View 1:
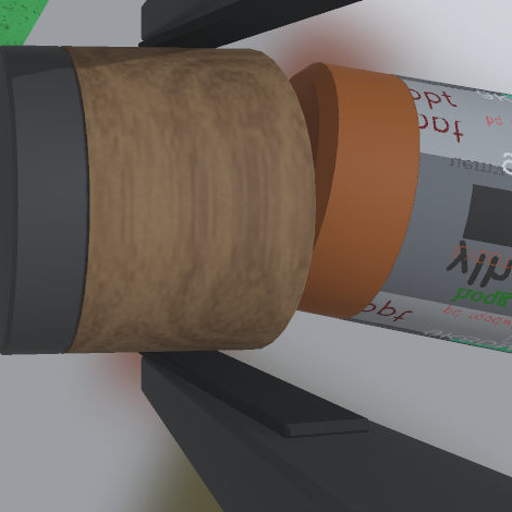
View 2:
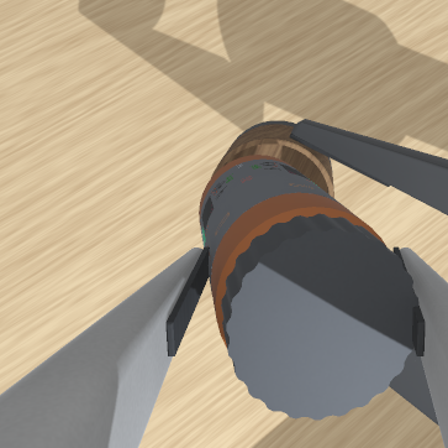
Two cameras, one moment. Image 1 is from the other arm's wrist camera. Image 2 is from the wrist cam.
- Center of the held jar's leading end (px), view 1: (276, 181)
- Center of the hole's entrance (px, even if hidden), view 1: (241, 198)
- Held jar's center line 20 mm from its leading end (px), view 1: (400, 204)
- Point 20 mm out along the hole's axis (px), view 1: (360, 198)
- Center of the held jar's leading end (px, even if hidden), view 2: (256, 210)
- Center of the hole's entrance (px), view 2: (270, 201)
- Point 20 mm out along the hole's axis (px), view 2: (266, 219)
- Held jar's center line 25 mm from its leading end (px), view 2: (267, 228)
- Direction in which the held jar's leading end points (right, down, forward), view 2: [-0.24, -0.12, 0.96]
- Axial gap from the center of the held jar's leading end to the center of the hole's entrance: 7.6 mm
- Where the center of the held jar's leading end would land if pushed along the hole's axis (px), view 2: (258, 203)
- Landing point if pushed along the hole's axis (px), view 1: (232, 181)
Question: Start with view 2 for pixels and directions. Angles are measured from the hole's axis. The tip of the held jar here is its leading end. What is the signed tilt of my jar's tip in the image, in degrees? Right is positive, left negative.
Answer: -12°
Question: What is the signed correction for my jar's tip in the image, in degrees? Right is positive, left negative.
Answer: 12°
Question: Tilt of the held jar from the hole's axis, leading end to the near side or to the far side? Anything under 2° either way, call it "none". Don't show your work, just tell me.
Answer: Far side
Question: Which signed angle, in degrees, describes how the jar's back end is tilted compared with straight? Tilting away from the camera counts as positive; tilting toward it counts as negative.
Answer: -9°
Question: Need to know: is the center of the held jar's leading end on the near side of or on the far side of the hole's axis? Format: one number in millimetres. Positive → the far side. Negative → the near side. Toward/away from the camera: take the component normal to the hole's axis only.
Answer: 2.1
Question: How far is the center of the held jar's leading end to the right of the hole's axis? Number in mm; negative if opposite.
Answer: -4.1
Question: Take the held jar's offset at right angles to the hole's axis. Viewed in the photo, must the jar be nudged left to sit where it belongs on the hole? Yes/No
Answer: No
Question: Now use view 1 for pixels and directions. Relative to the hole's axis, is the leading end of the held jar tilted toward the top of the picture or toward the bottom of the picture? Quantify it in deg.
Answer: 11° up
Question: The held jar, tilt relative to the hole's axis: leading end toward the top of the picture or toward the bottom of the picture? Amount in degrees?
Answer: 11° up
